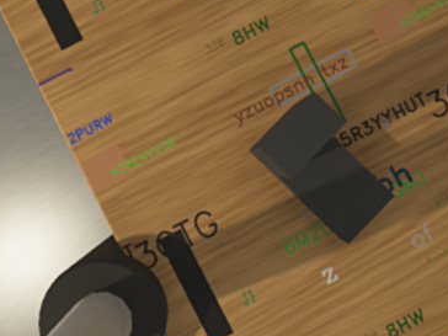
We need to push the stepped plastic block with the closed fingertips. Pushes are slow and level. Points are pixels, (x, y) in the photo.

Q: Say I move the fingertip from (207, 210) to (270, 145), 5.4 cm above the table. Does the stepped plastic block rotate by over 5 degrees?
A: Yes.
